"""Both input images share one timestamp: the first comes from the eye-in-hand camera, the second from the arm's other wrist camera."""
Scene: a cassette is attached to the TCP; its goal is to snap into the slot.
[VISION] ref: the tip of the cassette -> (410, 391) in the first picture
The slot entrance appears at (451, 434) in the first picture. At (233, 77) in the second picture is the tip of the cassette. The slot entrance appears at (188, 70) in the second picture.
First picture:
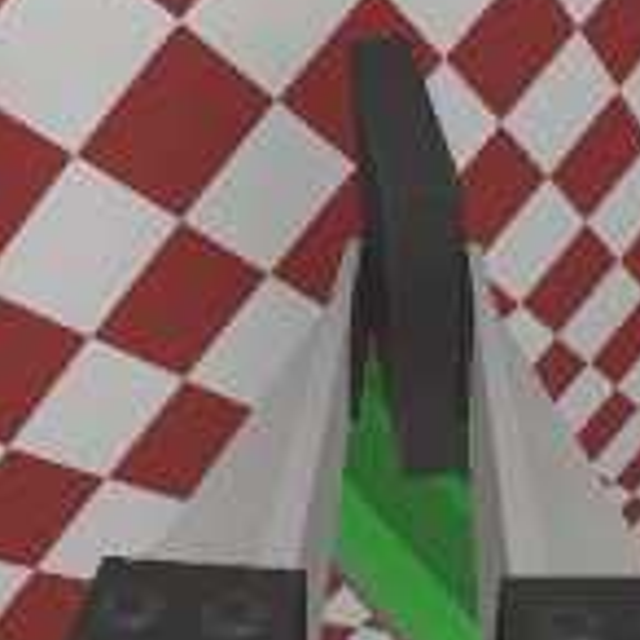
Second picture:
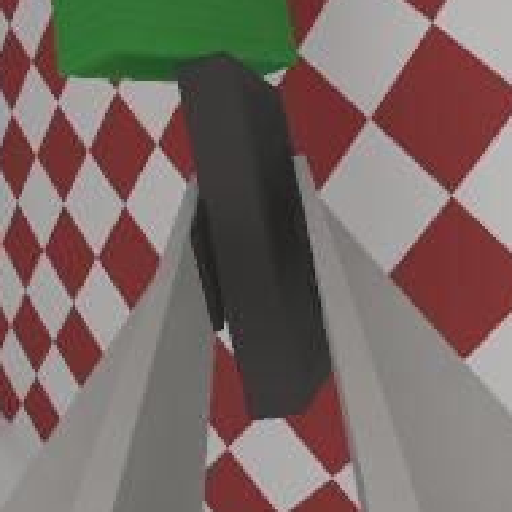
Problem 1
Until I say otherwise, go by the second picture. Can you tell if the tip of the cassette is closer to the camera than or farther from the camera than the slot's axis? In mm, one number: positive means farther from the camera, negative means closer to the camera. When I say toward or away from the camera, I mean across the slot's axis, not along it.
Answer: 8.5

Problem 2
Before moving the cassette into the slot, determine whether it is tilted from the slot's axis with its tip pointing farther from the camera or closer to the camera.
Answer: farther

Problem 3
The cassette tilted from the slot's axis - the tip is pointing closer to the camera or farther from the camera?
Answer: farther

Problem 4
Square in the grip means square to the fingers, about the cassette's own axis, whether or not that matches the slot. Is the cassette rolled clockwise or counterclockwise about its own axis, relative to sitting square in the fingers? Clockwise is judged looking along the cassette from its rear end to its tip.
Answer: counterclockwise

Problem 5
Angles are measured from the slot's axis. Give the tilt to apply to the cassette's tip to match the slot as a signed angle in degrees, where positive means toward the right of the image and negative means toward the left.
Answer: +2°

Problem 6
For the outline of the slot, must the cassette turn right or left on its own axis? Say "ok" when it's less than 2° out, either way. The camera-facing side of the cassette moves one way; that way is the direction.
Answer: left
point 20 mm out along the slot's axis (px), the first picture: (457, 358)
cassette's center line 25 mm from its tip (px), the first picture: (407, 298)
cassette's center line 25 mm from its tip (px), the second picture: (259, 195)
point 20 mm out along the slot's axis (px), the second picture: (204, 171)
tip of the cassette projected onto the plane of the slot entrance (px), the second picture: (232, 72)
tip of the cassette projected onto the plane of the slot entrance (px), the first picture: (410, 395)
